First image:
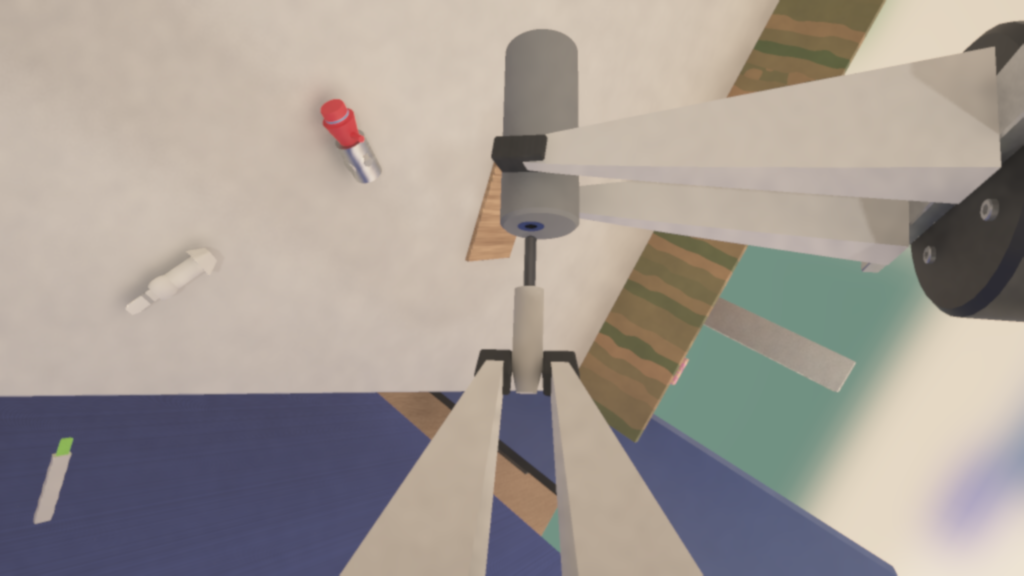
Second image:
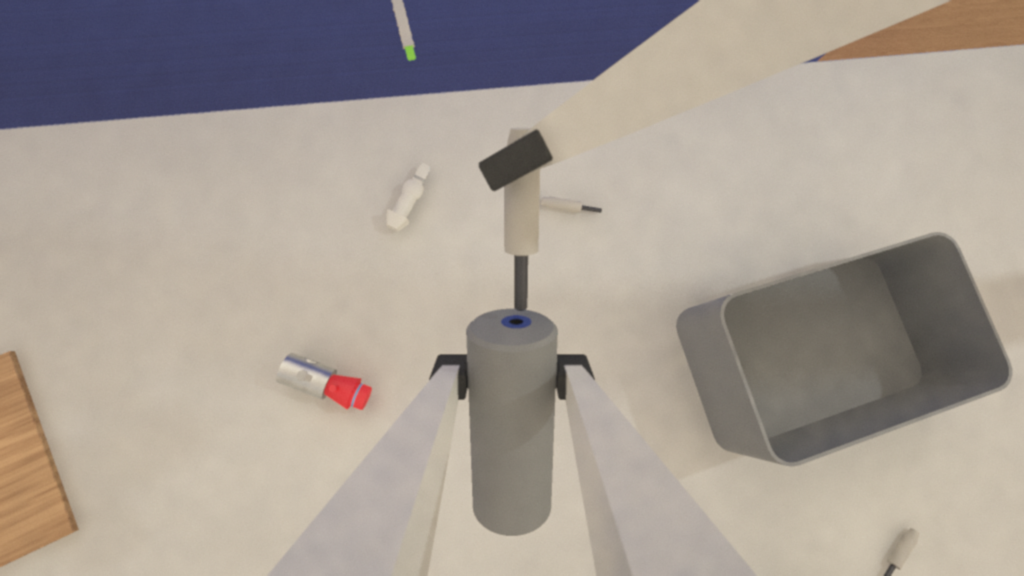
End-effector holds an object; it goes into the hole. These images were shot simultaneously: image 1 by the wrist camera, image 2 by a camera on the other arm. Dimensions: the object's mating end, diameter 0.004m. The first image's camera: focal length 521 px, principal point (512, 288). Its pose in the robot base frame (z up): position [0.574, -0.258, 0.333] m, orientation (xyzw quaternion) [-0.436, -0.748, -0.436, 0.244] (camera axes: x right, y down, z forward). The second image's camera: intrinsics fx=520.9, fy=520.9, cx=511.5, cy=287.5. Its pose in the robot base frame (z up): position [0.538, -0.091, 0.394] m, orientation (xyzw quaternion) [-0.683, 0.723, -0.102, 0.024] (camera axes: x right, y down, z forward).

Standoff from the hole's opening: 4.3 mm
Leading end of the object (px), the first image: (530, 237)
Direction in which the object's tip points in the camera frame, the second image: [0.00, 0.93, 0.37]
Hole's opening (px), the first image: (530, 226)
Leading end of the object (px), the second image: (520, 309)
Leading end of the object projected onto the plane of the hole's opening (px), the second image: (520, 322)
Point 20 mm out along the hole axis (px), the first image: (530, 283)
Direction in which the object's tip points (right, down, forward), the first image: [0.04, -0.97, 0.25]
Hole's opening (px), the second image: (516, 321)
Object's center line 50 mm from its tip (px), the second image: (522, 131)
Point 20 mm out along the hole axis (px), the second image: (516, 257)
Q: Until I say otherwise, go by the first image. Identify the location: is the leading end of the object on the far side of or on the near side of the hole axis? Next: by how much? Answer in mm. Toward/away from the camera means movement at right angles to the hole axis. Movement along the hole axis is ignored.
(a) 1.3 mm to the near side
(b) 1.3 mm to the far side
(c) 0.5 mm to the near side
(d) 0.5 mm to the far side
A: a
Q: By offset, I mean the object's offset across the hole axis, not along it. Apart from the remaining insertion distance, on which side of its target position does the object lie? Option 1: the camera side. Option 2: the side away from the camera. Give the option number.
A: 1
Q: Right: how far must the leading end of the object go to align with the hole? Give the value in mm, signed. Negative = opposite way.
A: 0.0
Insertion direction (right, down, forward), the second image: [0.00, 0.93, 0.38]
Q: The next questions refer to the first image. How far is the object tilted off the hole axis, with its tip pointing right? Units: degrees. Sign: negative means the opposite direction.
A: 1
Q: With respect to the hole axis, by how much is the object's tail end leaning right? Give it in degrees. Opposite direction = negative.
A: -1
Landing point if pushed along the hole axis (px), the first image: (531, 224)
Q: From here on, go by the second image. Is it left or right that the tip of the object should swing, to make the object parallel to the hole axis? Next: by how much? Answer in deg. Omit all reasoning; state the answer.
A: 0°
